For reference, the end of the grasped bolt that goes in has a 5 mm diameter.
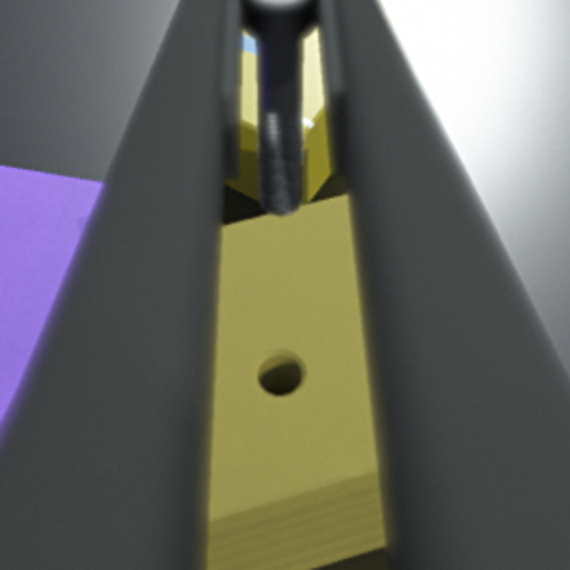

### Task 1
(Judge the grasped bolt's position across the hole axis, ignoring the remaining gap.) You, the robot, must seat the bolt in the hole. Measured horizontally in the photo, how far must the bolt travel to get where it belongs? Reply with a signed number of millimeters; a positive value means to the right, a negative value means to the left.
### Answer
-1.0 mm
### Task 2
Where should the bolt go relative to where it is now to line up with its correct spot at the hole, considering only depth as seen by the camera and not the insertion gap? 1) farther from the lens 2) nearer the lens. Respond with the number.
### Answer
2
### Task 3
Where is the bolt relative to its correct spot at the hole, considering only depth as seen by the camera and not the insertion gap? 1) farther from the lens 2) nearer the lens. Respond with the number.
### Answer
1
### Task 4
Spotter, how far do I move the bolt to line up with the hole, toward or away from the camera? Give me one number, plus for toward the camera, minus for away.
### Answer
+1.1 mm
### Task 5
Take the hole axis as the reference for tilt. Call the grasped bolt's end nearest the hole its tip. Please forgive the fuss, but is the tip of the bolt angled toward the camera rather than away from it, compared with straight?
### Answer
Yes
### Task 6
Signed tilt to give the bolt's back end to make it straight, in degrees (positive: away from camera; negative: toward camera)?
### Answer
-3.7°
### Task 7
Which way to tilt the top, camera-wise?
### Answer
Toward the camera.
